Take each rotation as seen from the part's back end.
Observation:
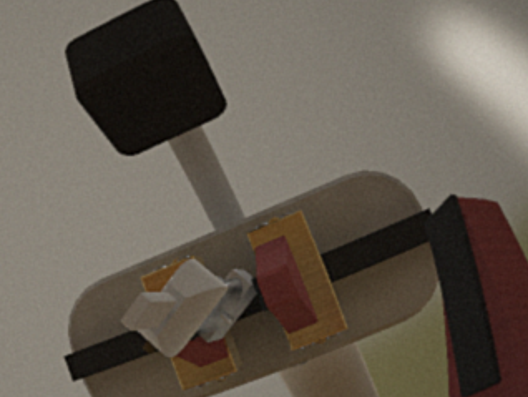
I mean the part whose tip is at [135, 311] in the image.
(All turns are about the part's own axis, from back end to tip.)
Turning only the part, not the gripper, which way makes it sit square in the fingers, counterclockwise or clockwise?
Counterclockwise
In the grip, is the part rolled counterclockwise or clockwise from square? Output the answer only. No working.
Clockwise
